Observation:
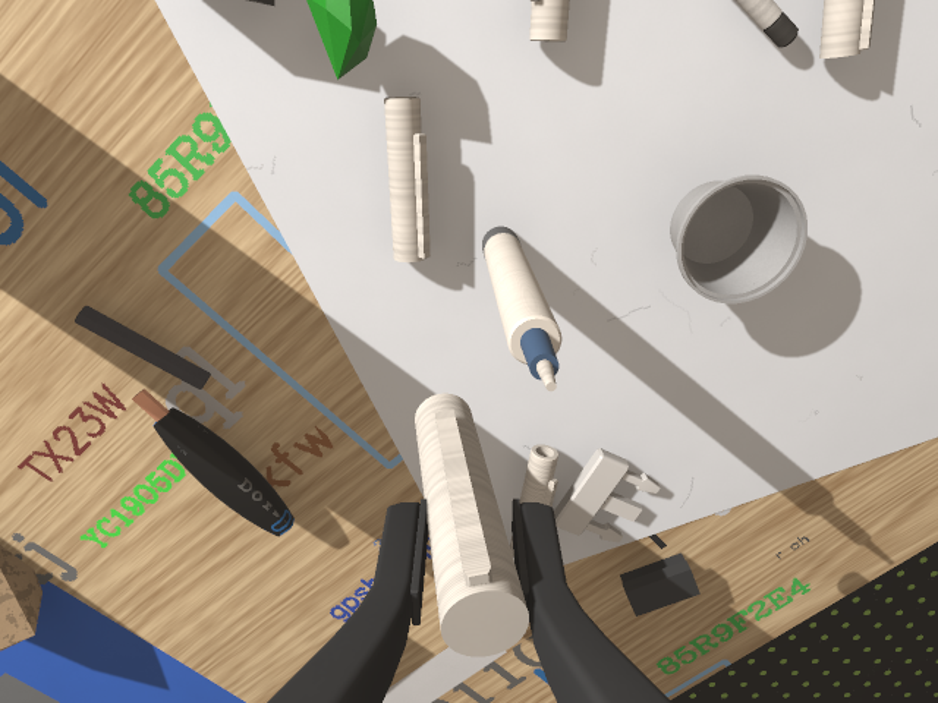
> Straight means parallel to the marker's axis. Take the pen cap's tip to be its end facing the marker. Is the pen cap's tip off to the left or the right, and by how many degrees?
The left, 5°
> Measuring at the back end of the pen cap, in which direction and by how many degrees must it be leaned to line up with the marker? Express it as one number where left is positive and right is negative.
+5°
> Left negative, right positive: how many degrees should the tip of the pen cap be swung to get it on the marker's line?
5°
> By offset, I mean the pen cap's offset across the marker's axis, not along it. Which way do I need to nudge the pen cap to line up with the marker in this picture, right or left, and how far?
Right, 22.7 mm
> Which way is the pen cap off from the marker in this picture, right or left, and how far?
Left, 22.7 mm
